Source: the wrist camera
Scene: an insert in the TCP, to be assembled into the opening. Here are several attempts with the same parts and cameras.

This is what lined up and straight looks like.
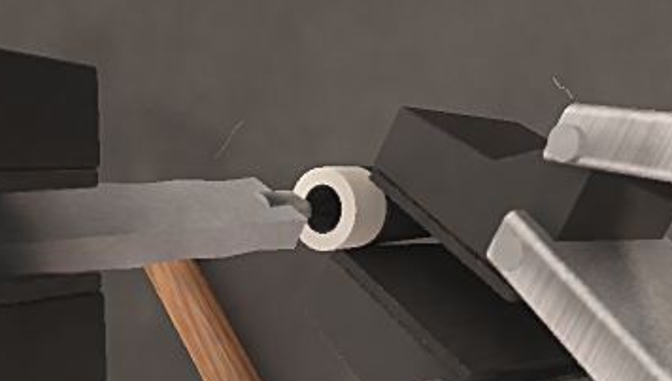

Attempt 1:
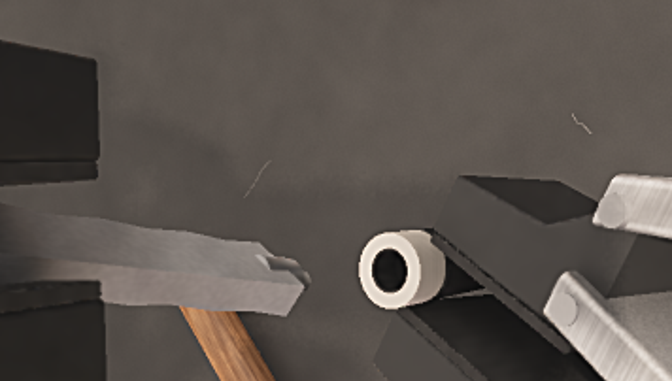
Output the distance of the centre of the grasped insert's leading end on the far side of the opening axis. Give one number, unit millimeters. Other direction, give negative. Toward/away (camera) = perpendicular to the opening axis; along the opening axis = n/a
-2
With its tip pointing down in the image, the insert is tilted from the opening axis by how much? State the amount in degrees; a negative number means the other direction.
12
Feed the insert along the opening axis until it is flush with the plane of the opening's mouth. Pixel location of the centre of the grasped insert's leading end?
(397, 266)
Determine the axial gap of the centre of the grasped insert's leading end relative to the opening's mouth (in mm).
18

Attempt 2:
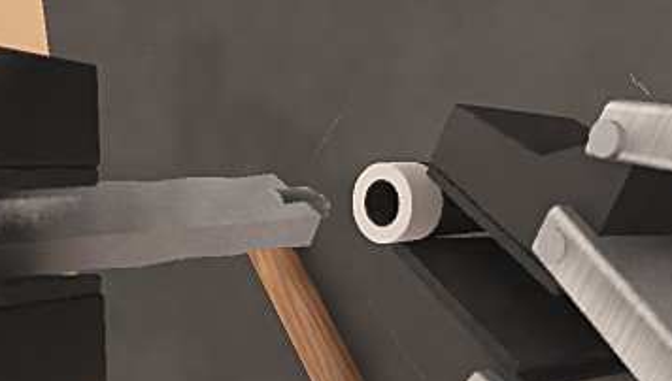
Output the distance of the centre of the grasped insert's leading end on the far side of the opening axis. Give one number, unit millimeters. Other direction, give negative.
0
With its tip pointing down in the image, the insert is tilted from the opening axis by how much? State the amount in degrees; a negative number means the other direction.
0
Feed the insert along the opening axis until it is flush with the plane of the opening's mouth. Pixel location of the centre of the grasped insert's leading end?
(381, 202)
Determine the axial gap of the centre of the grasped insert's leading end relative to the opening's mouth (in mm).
10

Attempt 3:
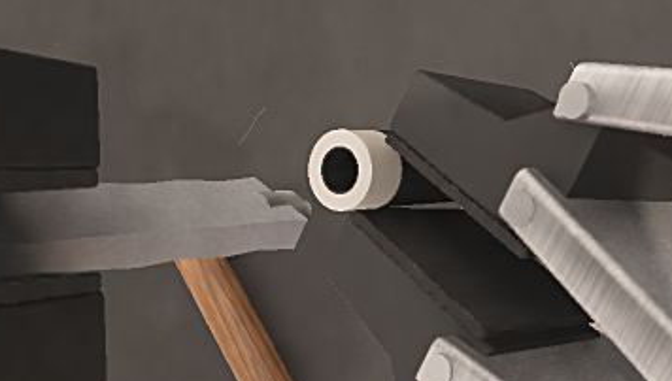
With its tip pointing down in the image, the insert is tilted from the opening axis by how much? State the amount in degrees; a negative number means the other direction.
0
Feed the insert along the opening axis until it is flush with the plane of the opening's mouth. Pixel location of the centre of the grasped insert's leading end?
(339, 207)
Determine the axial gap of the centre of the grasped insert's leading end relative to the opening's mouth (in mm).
6

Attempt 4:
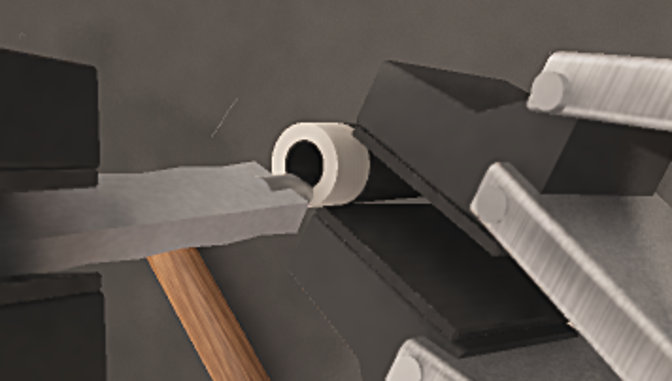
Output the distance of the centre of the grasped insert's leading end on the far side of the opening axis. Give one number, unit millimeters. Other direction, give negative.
0
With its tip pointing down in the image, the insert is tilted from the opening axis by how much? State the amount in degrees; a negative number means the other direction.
-2
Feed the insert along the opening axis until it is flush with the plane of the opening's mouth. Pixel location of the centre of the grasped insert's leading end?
(306, 192)
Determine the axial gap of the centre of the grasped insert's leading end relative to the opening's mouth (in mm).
0

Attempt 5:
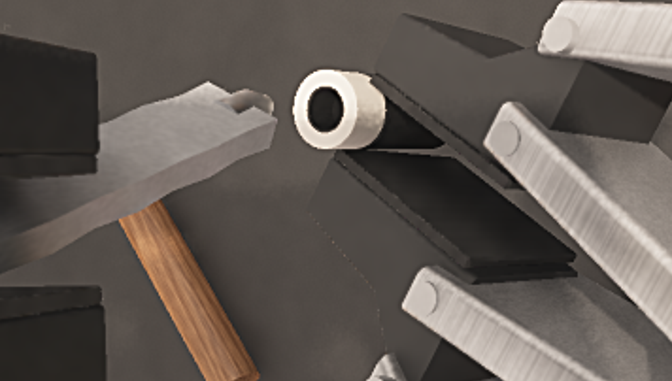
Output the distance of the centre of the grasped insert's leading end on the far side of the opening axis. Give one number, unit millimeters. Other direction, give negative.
0
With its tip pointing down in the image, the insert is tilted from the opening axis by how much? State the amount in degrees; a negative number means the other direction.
-19
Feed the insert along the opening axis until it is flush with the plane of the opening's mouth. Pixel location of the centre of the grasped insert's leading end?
(324, 107)
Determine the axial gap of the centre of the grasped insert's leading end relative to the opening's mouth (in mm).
11
